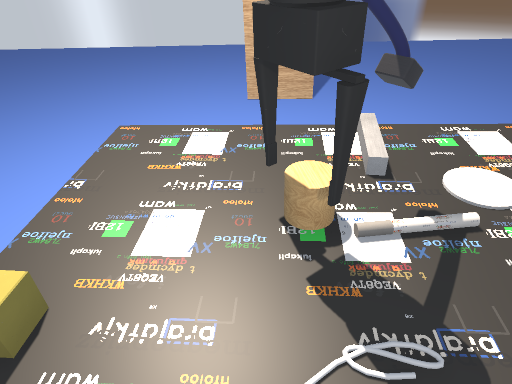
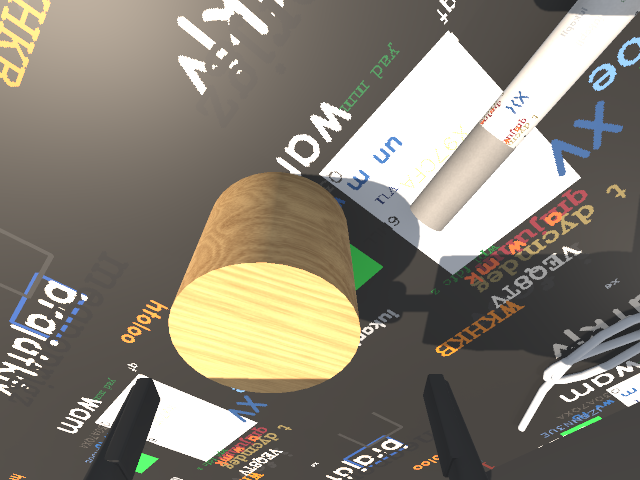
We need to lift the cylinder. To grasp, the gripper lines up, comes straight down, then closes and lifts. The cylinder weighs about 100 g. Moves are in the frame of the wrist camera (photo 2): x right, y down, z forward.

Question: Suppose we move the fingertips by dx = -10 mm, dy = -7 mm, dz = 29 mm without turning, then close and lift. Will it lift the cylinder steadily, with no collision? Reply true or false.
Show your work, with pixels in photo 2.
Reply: Open fingertips: [161, 346] and [383, 343]
Their height above the table: 33 mm
Way in: clear.
The fingers overlap it by 26 mm from their tips.
They only catch its edge, so the first finger pushes it aside.
Answer: false
